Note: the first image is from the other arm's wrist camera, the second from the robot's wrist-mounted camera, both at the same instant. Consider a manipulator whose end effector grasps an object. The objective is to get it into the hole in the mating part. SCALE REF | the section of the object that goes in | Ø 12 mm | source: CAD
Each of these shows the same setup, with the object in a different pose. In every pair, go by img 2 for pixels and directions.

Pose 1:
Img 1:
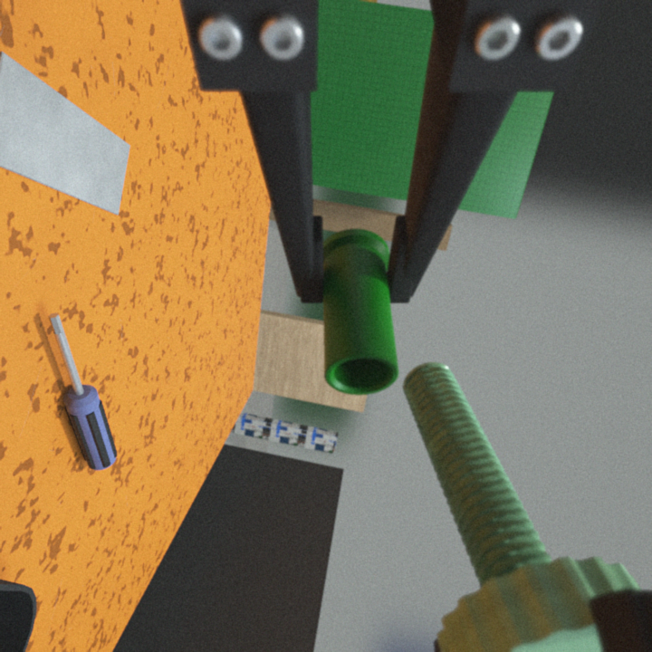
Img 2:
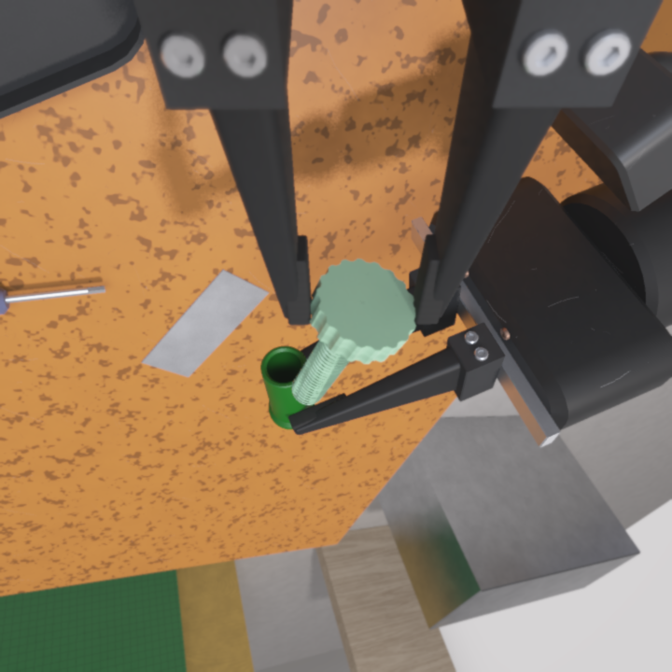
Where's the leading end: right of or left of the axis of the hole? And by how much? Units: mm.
right, 7.0 mm

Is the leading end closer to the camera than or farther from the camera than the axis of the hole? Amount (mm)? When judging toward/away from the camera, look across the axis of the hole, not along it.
closer, 13.6 mm

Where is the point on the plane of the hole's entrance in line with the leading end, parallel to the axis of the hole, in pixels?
[307, 395]

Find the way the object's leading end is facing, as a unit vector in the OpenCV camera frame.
[-0.32, 0.47, 0.82]

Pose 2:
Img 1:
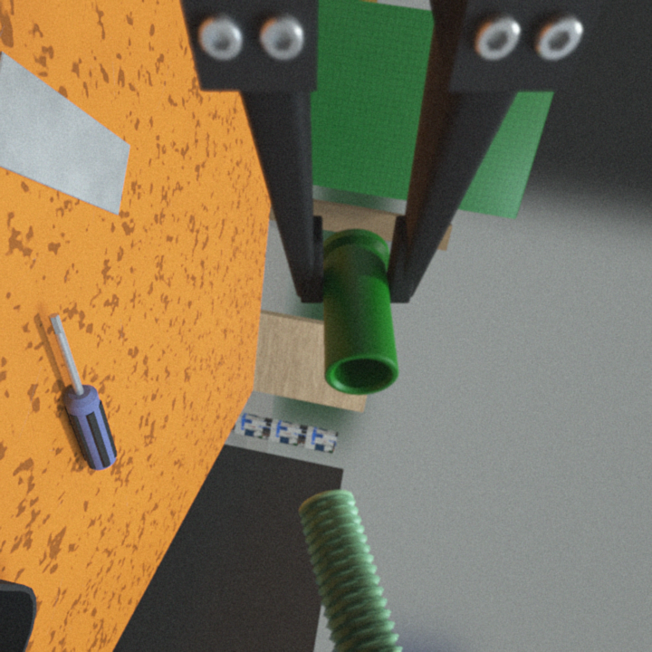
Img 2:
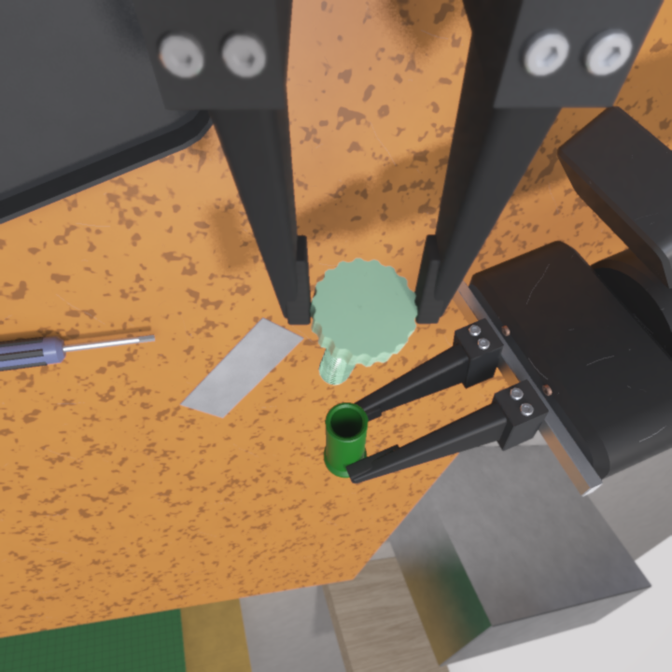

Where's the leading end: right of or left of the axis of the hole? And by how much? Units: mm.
left, 5.3 mm

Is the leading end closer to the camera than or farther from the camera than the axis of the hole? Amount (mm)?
farther, 7.6 mm

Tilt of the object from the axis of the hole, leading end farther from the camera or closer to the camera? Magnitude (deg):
farther, 12.5°

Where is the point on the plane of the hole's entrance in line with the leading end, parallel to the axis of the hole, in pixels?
[334, 404]

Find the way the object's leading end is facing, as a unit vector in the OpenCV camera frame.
[-0.14, 0.34, 0.93]

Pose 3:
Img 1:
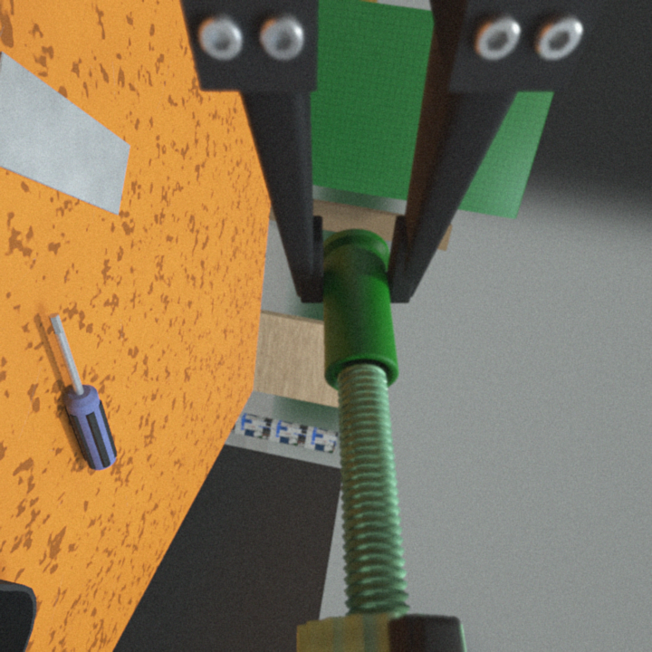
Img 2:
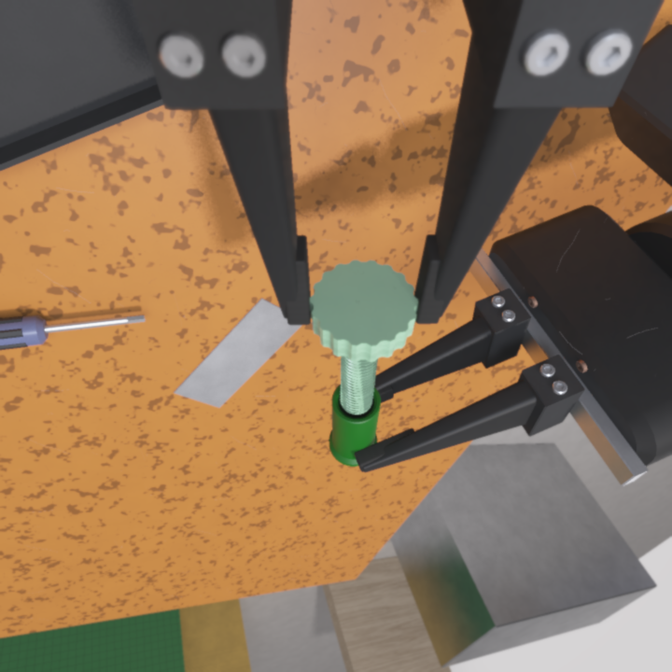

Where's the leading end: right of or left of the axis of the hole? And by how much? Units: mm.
0.0 mm

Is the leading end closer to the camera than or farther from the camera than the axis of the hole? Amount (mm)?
0.0 mm

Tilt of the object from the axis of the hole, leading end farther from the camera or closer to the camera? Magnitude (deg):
0.0°

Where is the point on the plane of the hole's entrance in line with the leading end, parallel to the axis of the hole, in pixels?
[356, 400]

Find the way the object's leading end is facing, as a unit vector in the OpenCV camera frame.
[0.00, 0.54, 0.84]
